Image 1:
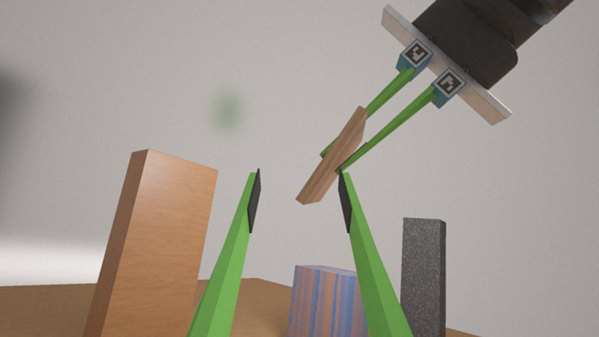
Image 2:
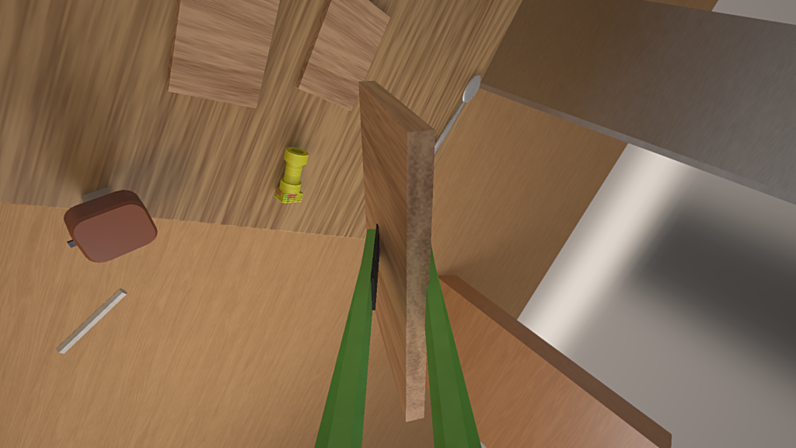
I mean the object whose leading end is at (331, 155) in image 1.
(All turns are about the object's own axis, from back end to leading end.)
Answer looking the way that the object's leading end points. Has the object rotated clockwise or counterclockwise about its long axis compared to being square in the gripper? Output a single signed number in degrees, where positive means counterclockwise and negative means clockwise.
-14

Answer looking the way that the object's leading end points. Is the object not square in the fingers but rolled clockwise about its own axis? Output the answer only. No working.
Yes
